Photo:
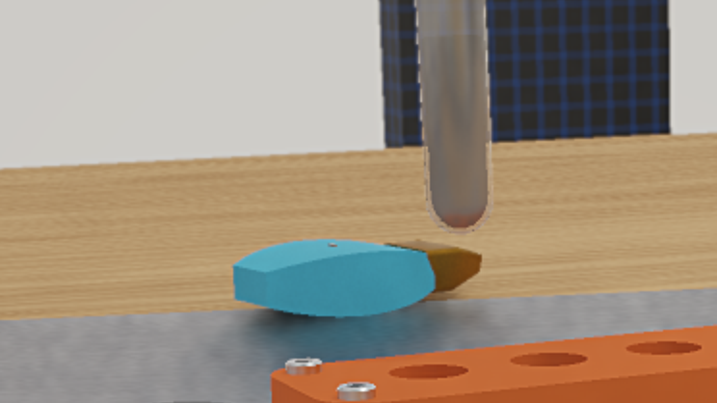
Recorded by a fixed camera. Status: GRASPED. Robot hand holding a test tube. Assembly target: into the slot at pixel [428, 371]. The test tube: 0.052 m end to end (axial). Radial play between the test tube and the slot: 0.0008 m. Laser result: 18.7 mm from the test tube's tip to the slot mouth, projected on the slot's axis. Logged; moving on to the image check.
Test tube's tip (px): [461, 233]
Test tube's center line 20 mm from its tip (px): [454, 98]
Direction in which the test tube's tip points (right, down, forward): [0.03, 0.97, 0.26]
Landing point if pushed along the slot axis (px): [465, 355]
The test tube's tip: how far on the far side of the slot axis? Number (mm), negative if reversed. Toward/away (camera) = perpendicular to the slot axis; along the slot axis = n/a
+12.6
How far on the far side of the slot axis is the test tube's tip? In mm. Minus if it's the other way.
+12.6
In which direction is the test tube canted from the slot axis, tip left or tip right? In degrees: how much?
1 deg right
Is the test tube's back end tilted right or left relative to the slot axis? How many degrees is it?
1 deg left
